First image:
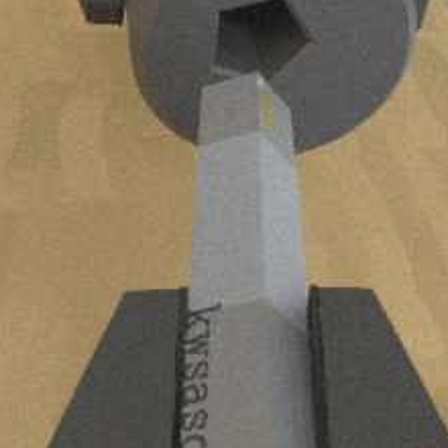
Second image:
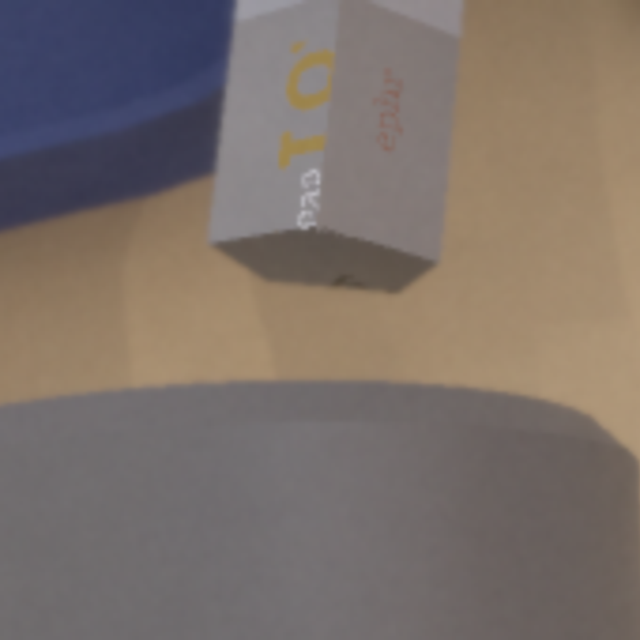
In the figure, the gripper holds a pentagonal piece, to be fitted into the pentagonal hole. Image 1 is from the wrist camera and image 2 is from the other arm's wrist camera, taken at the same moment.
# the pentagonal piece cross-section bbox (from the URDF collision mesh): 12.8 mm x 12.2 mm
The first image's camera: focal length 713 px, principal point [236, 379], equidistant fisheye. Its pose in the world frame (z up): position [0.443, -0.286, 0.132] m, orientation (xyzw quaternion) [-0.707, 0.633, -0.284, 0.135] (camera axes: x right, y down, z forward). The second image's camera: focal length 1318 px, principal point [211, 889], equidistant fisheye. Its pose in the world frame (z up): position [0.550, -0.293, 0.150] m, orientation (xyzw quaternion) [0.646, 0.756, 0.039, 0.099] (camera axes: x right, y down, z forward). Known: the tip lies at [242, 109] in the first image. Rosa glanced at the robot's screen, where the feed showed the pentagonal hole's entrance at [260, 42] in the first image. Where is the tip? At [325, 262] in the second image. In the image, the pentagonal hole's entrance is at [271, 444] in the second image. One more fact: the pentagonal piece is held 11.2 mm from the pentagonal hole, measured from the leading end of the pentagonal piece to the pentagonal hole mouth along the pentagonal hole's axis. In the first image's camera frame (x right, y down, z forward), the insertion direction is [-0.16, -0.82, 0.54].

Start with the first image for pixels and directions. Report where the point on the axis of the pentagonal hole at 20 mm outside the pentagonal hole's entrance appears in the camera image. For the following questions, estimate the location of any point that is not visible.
[289, 117]
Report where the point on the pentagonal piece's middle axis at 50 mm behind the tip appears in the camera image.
[244, 414]
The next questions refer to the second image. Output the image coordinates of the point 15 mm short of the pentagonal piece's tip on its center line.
[350, 31]
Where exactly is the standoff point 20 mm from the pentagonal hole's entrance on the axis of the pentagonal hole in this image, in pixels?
[247, 89]
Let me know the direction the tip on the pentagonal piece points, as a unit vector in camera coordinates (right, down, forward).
[-0.11, 0.97, 0.20]
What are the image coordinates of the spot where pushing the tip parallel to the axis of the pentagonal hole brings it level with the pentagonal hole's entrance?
[338, 453]
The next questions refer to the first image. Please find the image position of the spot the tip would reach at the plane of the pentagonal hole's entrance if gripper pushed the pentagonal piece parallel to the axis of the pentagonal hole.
[229, 69]
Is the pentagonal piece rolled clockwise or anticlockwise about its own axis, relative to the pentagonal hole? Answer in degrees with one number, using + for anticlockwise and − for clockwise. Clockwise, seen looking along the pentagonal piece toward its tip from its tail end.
8
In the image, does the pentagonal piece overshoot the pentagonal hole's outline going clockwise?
No.
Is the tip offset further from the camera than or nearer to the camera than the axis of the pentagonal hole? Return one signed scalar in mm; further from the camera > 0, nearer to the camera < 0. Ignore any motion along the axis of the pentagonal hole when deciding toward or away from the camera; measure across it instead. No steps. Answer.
3.0
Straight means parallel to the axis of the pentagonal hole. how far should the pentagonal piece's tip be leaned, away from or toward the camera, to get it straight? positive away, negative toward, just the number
-4°
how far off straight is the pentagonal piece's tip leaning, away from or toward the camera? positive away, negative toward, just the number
+4°
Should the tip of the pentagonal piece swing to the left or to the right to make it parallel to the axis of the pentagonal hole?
Left
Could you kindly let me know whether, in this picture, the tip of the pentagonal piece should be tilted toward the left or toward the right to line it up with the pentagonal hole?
The tip should be tilted toward the left.
